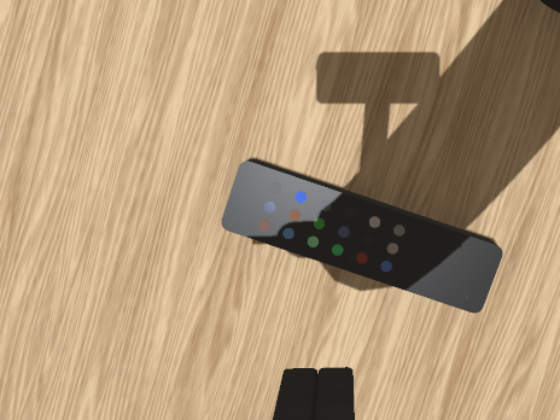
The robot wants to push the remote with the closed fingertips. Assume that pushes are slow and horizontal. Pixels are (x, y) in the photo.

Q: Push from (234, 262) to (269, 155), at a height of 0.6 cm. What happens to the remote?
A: It slides, and turns clockwise by about 30° (seen from above).
